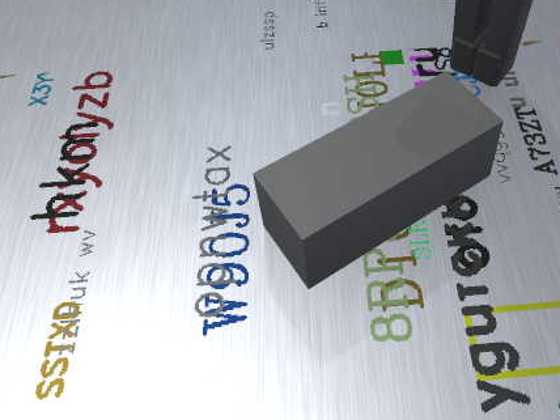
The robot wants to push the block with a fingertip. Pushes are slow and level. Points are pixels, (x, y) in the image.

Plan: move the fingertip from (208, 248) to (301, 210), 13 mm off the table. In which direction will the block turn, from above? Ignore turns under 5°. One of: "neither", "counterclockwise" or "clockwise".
neither

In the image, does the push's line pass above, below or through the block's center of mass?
Through it

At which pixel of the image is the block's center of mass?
(381, 174)

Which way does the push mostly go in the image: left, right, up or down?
right
